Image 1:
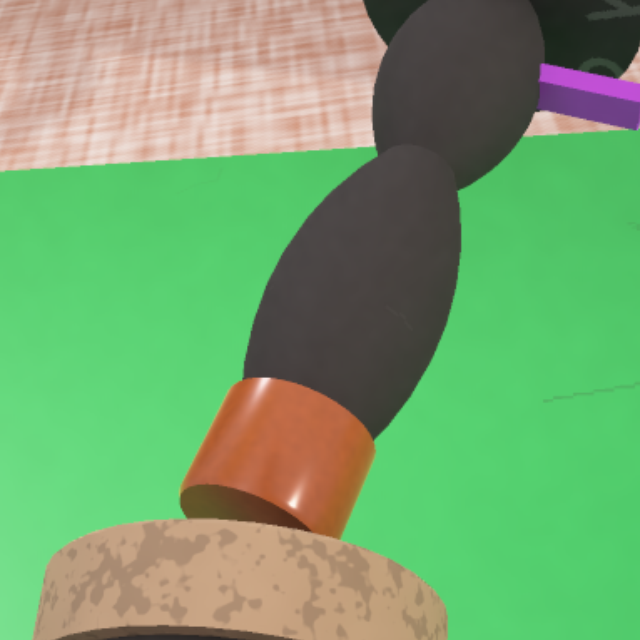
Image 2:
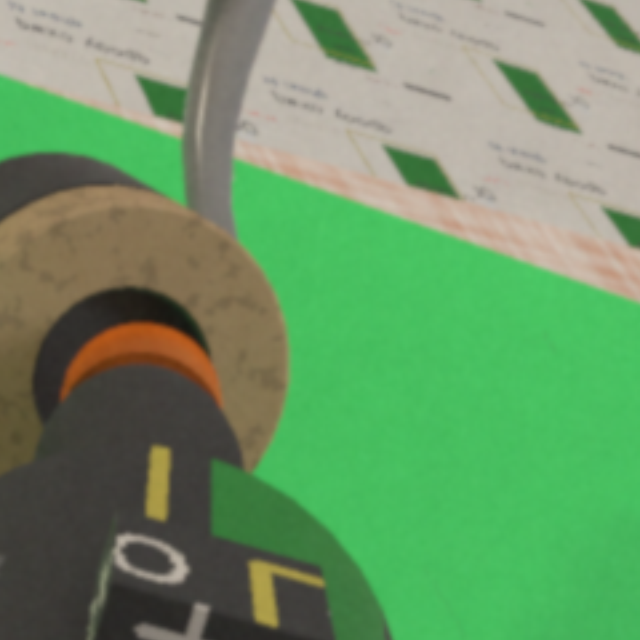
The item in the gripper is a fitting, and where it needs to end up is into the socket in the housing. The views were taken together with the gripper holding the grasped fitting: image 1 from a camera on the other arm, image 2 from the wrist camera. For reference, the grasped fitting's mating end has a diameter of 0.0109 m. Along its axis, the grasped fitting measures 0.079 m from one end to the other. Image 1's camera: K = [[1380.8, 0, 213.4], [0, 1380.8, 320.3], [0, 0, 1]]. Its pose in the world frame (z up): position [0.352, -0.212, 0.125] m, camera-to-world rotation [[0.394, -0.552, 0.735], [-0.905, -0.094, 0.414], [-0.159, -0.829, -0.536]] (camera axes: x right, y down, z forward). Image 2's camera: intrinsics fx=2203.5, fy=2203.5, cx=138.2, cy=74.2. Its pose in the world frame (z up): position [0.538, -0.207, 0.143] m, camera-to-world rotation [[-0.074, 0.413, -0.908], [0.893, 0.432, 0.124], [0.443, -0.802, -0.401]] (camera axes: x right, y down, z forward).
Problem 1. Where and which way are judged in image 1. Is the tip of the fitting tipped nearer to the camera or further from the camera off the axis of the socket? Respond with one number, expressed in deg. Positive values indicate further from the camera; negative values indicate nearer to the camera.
-2
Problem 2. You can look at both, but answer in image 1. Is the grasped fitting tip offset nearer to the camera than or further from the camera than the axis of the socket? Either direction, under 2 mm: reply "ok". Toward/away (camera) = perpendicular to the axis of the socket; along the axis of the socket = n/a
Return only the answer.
ok
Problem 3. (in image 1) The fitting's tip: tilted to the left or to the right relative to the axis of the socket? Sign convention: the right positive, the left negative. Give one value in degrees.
-17
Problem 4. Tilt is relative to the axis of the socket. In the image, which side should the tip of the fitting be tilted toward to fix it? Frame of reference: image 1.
Right
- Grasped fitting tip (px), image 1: (252, 530)
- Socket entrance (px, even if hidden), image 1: (244, 597)
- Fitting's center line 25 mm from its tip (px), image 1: (383, 246)
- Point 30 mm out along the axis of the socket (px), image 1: (288, 210)
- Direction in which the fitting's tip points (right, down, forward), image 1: [-0.40, 0.76, -0.50]
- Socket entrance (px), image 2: (123, 377)
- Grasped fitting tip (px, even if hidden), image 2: (141, 400)
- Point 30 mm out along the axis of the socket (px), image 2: (267, 509)
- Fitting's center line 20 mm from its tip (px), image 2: (137, 489)
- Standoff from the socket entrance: 5 mm
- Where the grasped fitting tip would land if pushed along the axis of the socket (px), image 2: (122, 382)
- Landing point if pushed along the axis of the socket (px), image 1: (244, 599)
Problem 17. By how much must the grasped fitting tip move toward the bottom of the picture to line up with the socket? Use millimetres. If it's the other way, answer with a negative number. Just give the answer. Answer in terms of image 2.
0
